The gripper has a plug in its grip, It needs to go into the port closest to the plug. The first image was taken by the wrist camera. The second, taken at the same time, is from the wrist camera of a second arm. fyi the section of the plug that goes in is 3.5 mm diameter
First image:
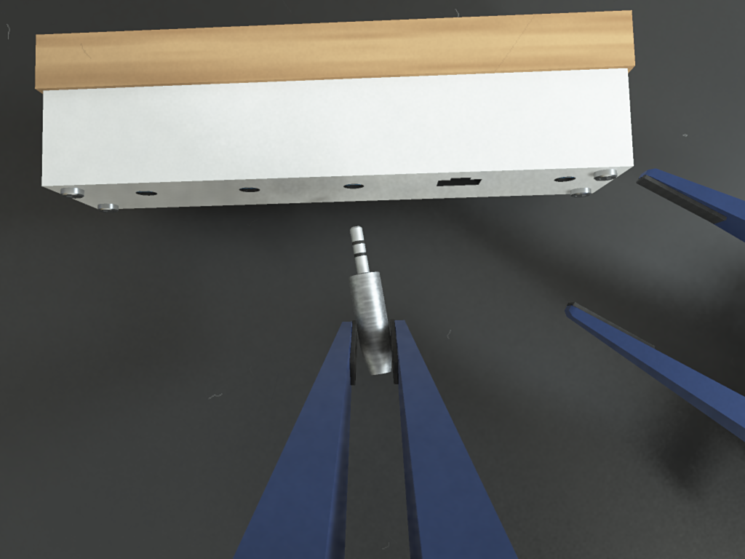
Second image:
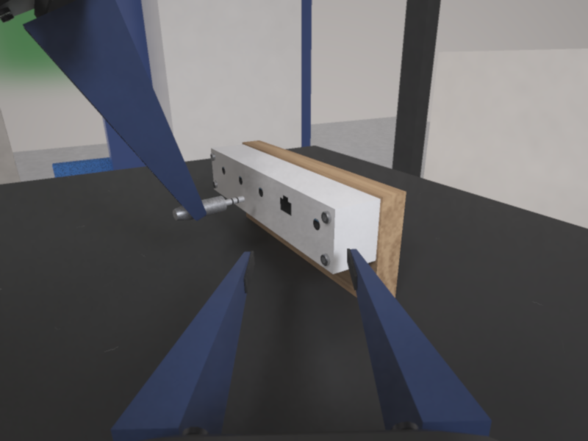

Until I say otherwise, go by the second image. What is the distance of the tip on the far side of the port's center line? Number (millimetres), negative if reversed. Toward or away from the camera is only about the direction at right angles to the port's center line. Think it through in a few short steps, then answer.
The second image: tip at (243, 198), port at (260, 192)
The first image: tip at (355, 227), port at (353, 186)
Let g be the gap along the axis, d the offset away from the second image's camera, and s the offset downward in the second image
s ≈ 1.9 mm
In the second image it looks 10.7 mm out along the axis: 0.91 g + 0.41 d = 10.7
In the first image it looks 0.2 mm across the axis (right is positive): -0.92 d + 0.39 s = 0.2
Solving: g = 11.5 mm, d = 0.6 mm
=> +0.6

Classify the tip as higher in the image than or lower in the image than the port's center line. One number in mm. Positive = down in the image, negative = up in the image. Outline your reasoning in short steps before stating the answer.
Tip at (243, 198), port at (260, 192)
Gap along the axis ≈ 11.5 mm
Pushed straight in, it lands at (261, 195)
Its miss has a component of 3.3 px down in the image
Scale that way ≈ 1.68 px/mm
Offset = 3.3 / 1.68 = 2.0 mm
=> +2.0

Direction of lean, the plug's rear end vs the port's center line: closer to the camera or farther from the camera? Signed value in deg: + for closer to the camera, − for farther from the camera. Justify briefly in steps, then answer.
If it were straight, the plug would be seen about 68° from end-on
It's seen about 60° from end-on
Its rear end leans 68 - 60 = 8° closer to the camera, so its tip points farther from the camera
=> +8

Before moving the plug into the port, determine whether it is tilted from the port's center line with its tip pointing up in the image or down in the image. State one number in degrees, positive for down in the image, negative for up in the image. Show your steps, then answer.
Tip at (243, 198)
30 mm back along its center line: (196, 209)
If it were straight, that would be at (193, 207)
The difference has a component of 2.4 px down in the image
At about 1.84 px/mm, that's 2.4 / 1.84 = 1.3 mm
Its rear end leans asin(1.3 / 30) = 2° that way, so its tip points up in the image
=> -2
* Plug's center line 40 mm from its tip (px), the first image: (379, 365)
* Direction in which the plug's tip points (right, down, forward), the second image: [0.77, -0.24, 0.60]
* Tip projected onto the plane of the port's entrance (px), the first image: (354, 187)
